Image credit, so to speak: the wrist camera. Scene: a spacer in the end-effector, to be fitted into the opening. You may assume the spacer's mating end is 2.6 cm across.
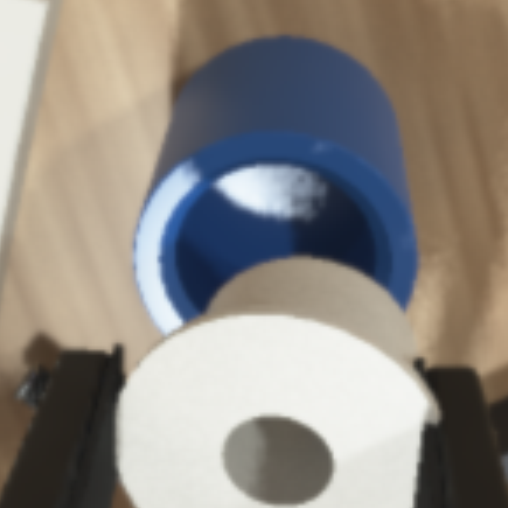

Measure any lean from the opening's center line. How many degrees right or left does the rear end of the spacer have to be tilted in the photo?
8° right.
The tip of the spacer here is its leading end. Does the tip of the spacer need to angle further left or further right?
Further left
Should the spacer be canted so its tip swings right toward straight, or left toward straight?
Left
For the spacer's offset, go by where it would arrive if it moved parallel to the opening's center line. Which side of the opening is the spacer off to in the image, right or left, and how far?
Right, 4.6 mm
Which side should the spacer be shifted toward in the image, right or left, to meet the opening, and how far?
Left, 4.6 mm
